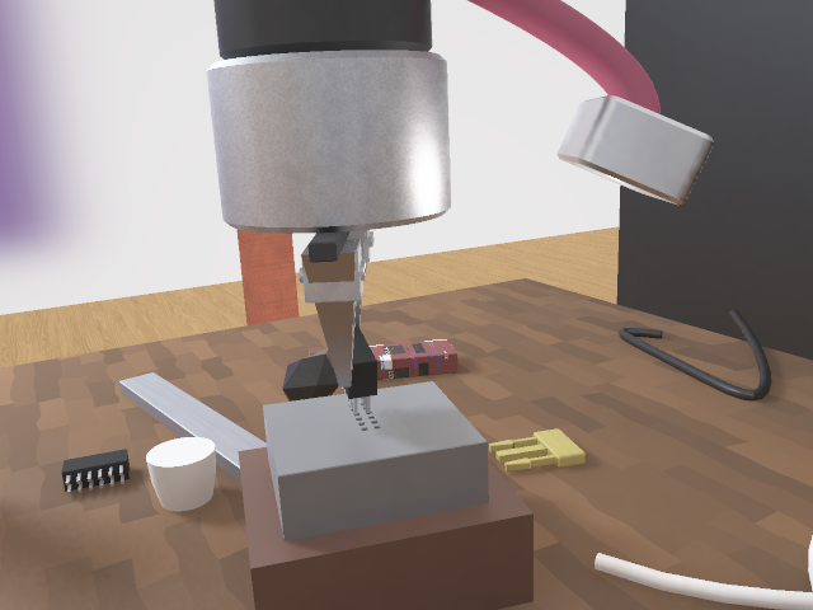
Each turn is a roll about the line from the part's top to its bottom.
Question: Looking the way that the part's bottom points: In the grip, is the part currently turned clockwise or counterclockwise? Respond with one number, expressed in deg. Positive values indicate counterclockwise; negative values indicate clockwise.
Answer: 17
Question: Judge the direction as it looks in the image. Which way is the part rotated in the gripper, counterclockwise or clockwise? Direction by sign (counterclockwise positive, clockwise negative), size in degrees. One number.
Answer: 17
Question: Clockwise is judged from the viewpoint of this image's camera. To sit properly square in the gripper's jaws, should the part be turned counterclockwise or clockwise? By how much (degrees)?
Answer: clockwise, 17°
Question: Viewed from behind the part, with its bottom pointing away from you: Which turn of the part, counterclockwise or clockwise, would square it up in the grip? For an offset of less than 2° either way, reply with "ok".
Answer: clockwise
